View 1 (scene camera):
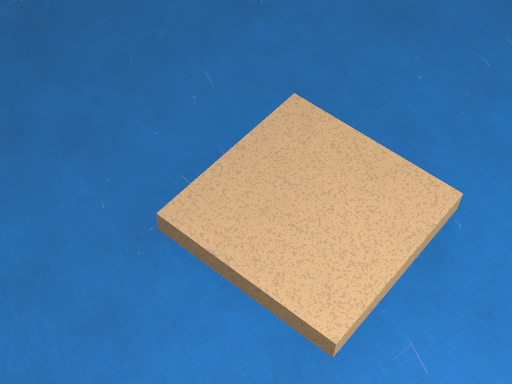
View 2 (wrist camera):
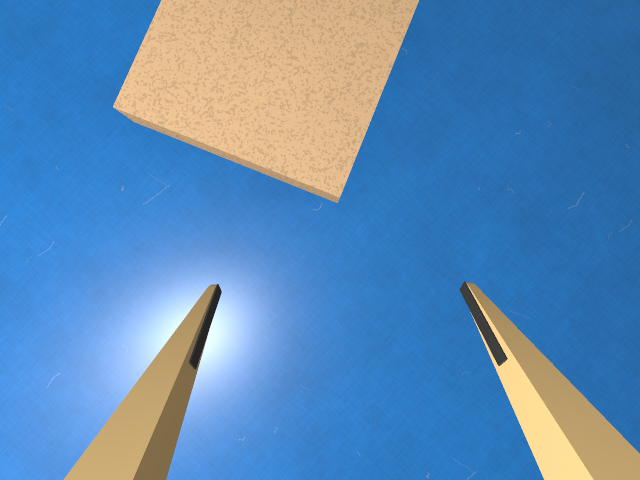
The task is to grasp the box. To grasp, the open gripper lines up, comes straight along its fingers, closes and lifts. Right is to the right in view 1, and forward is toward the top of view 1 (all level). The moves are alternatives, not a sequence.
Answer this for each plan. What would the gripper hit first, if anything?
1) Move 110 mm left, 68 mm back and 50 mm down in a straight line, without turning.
Nothing
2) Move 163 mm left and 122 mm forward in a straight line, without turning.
Nothing
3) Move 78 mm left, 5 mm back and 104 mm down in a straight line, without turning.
The table
